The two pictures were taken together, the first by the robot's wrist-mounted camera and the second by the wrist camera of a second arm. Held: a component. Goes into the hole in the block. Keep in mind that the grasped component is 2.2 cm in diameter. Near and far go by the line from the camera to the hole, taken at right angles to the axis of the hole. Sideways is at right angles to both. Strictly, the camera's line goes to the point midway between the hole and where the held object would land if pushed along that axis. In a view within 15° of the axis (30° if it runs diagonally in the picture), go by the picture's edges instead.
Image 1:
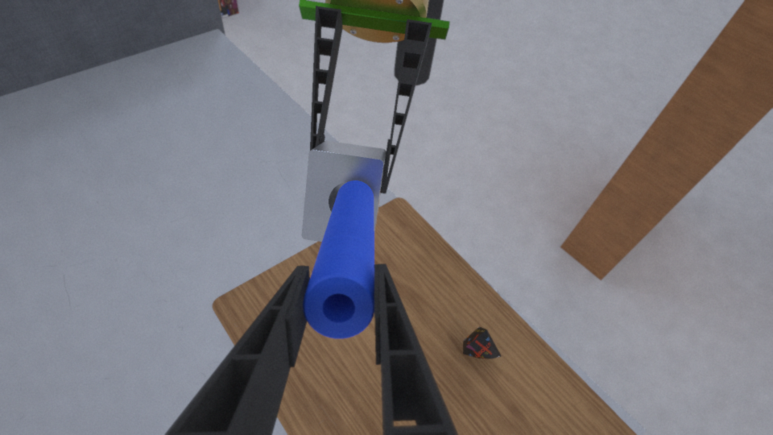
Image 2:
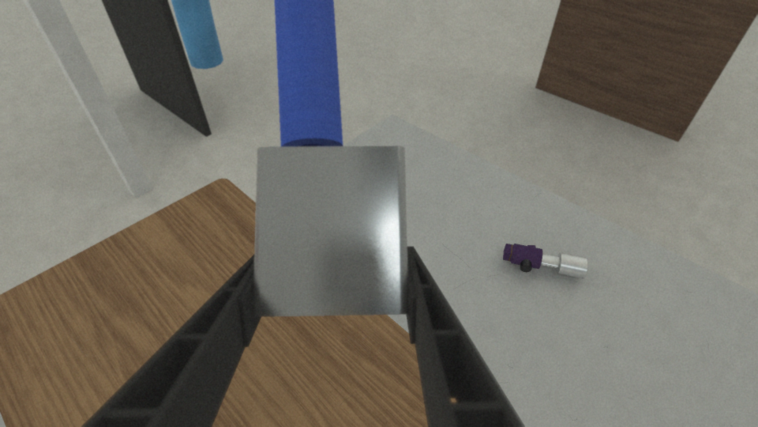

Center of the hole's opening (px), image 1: (349, 202)
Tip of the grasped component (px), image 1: (355, 198)
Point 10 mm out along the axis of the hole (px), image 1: (347, 206)
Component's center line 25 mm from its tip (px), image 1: (353, 210)
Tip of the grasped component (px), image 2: (312, 148)
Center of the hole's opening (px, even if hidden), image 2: (324, 169)
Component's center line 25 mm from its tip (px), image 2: (308, 81)
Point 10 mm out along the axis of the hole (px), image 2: (324, 143)
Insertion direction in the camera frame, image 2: [0.01, 0.99, -0.14]
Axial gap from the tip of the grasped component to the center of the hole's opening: 6.7 mm
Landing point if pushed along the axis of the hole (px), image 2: (312, 166)
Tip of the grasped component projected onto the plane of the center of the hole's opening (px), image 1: (356, 195)
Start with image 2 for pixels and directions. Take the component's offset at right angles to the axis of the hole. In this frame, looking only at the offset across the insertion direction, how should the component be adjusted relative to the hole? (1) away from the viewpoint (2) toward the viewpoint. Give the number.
1
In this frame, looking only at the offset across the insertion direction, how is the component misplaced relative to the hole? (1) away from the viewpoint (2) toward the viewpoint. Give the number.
2
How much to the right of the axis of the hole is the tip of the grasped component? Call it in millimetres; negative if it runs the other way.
-4.3
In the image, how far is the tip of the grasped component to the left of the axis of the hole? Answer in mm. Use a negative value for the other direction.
4.3
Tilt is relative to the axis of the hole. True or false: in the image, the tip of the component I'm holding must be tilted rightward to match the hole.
False
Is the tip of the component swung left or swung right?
It's swung right.
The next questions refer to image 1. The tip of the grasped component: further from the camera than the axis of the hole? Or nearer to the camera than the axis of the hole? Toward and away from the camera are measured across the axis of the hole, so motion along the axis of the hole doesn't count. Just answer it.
Nearer
